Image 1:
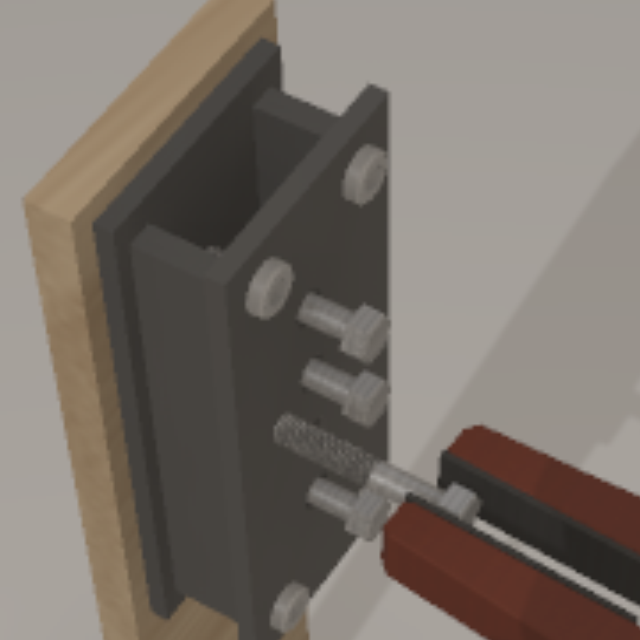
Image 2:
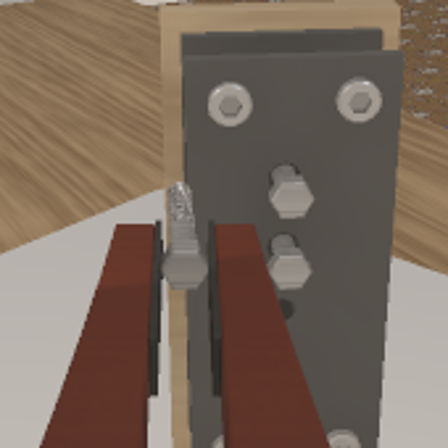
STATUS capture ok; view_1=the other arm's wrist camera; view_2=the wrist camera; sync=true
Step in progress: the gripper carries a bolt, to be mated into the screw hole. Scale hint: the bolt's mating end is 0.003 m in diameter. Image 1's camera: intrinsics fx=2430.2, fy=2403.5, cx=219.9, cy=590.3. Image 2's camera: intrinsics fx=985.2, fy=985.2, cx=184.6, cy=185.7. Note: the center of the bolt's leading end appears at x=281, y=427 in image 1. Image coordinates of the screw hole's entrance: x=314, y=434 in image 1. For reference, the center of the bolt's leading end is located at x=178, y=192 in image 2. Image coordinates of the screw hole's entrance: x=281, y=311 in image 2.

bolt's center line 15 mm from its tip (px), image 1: x=426, y=500
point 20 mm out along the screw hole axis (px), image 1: x=488, y=518
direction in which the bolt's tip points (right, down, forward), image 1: [-0.84, -0.45, 0.31]
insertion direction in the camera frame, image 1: [-0.83, -0.44, 0.35]
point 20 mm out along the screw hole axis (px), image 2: x=303, y=397
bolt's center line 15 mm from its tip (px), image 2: x=184, y=251
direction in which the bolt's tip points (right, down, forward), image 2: [-0.04, -0.42, 0.91]
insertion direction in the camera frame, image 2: [-0.03, -0.38, 0.92]
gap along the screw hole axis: 5.8 mm
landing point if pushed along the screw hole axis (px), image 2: x=177, y=174
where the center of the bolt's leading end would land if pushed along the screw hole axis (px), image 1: x=227, y=400
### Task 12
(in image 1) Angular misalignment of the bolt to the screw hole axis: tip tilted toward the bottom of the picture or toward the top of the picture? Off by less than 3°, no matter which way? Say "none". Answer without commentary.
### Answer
none
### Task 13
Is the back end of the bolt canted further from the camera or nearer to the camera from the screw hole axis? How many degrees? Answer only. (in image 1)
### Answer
further, 2°
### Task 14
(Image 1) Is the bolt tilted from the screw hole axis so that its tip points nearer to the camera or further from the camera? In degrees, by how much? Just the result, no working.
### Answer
nearer, 2°
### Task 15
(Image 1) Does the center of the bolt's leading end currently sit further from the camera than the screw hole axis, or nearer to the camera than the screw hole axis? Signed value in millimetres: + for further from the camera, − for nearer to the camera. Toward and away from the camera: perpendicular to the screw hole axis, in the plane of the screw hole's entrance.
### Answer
-24.5
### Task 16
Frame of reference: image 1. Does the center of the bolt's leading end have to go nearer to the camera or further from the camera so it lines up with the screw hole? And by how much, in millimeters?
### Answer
further, 24.5 mm
